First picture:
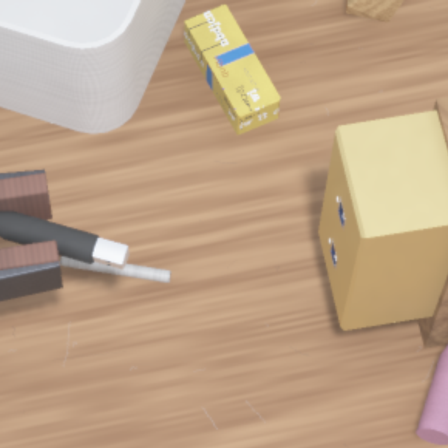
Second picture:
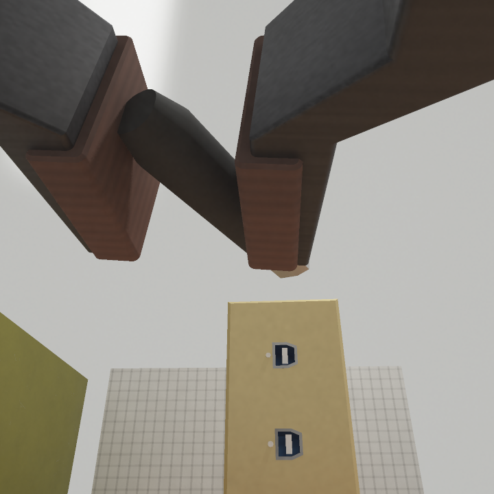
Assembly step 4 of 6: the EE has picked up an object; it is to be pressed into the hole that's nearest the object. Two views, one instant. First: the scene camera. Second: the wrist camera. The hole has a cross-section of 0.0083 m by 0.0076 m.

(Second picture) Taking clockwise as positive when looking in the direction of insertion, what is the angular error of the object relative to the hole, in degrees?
6.2°
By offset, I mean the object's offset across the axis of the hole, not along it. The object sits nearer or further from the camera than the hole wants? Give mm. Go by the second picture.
Nearer, 2.9 mm.
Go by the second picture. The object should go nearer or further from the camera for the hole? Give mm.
Further, 2.9 mm.
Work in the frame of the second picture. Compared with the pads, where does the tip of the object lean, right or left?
right
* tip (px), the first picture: (125, 258)
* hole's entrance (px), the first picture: (341, 214)
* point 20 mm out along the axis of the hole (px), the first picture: (289, 223)
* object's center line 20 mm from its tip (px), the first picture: (76, 244)
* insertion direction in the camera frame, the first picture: [0.99, -0.16, 0.01]
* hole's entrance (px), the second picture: (284, 355)
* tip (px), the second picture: (295, 261)
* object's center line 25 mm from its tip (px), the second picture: (238, 207)
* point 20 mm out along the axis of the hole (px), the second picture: (285, 338)
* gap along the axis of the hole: 82.9 mm
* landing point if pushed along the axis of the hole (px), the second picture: (290, 362)
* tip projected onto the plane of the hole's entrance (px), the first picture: (342, 223)
